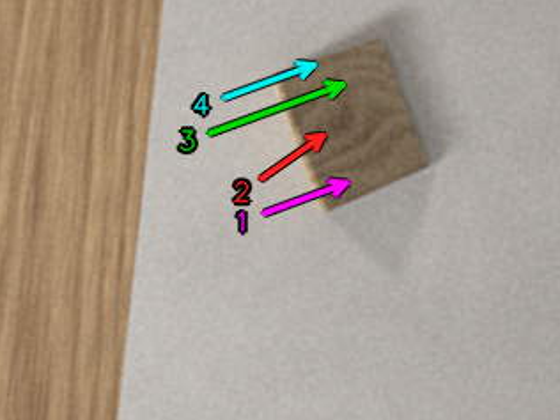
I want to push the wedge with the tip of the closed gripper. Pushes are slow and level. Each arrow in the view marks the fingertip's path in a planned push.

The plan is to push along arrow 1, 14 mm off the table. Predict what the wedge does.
It slides, and turns counterclockwise by about 35° (seen from above).
